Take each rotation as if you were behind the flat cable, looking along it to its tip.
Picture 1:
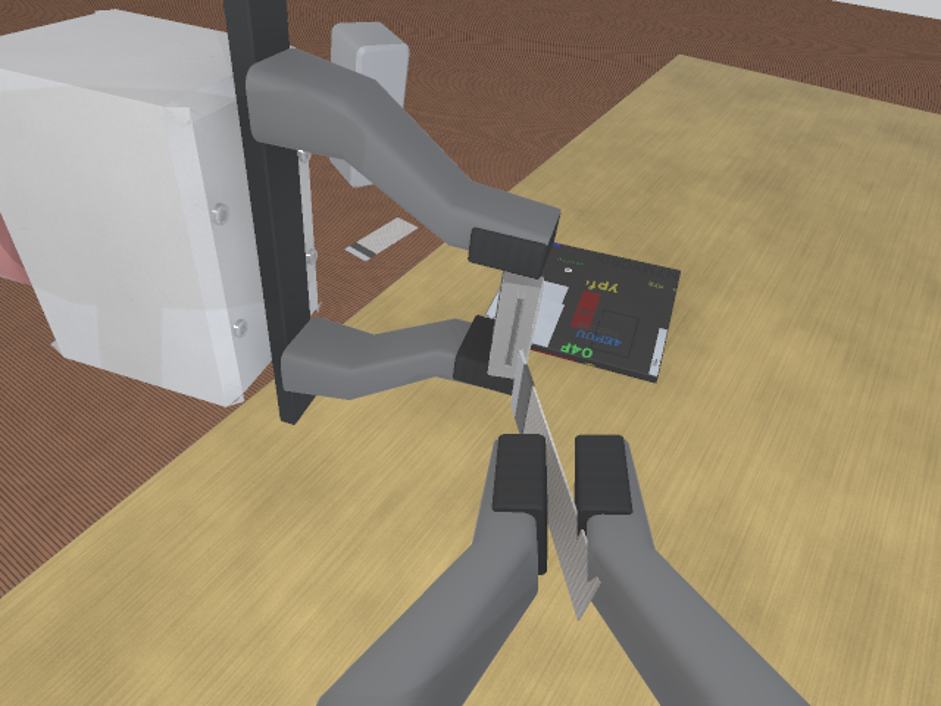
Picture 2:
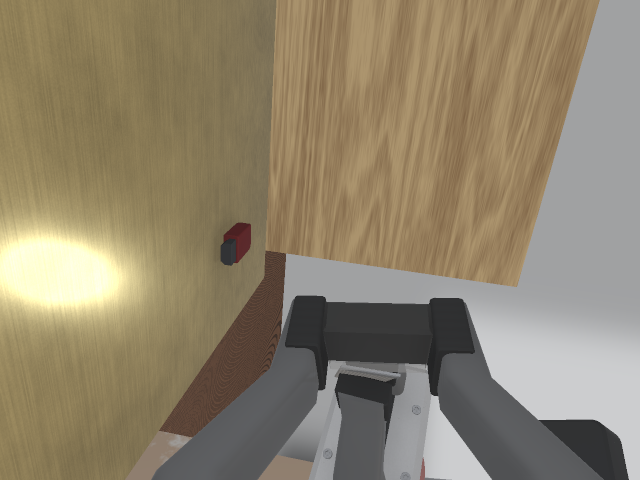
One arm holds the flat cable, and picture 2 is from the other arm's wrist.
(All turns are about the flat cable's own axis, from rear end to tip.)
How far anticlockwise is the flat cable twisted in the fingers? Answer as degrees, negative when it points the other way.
-10
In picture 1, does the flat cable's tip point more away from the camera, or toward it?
Away
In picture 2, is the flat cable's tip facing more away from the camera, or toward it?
Toward
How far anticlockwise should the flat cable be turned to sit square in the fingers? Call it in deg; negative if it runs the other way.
+10
